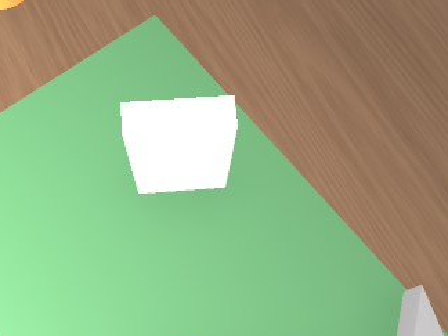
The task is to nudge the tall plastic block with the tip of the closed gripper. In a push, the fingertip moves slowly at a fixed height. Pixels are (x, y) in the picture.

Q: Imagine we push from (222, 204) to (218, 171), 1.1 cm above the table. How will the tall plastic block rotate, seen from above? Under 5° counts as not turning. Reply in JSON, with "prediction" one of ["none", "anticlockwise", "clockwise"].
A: {"prediction": "anticlockwise"}
